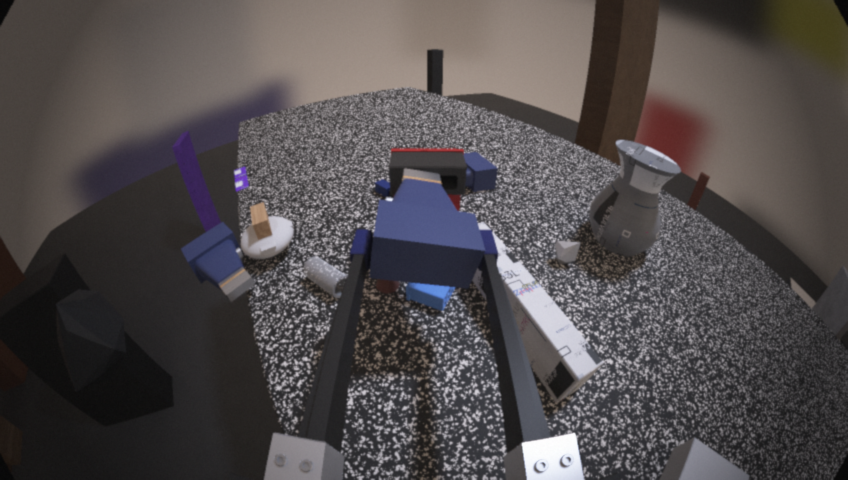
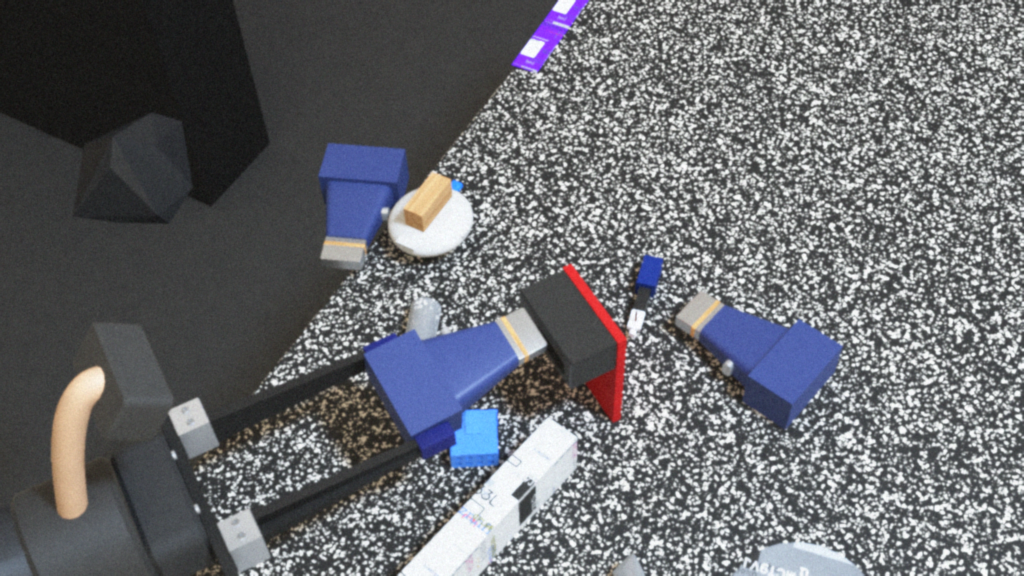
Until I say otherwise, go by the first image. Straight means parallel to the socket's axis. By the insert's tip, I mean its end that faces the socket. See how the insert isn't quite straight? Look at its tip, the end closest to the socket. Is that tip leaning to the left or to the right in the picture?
Left
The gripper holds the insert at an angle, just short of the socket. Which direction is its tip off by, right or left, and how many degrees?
Left, 2 degrees
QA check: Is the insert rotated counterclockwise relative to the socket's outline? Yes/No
No
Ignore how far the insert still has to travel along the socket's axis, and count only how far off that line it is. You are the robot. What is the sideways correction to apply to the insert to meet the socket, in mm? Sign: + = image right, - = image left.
+12.2 mm
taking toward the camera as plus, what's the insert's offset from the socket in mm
+7.1 mm
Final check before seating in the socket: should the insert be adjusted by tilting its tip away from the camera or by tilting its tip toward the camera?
It should be adjusted by tilting its tip 2° away from the camera.
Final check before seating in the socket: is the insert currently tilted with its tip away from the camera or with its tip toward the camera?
It is tilted with its tip 2° toward the camera.
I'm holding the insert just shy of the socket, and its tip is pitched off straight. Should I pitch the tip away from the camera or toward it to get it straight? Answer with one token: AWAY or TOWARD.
AWAY
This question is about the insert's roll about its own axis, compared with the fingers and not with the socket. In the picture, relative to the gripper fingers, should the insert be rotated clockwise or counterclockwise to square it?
It should be rotated counterclockwise.
